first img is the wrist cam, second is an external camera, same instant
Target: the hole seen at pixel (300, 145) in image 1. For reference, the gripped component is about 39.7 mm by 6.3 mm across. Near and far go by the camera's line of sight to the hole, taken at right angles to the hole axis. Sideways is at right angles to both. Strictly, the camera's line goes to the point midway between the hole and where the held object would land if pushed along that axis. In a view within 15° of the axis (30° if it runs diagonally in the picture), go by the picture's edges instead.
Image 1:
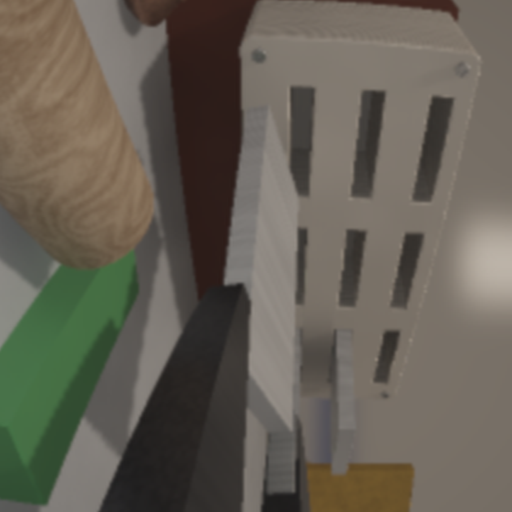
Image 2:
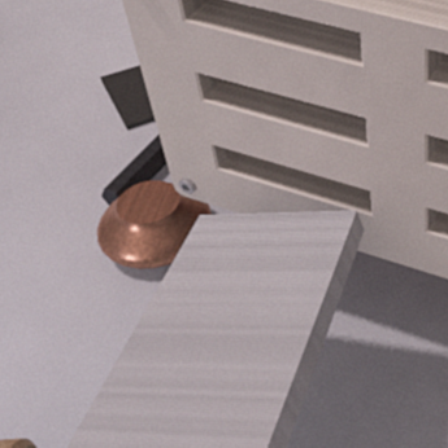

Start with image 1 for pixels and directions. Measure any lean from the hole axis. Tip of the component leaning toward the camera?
Yes
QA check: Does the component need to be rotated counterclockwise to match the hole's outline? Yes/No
No
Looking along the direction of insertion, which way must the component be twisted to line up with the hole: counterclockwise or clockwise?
clockwise
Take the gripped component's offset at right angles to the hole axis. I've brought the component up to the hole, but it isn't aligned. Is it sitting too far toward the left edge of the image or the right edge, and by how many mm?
The left edge, 7.6 mm
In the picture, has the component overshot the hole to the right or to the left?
It has overshot to the left.
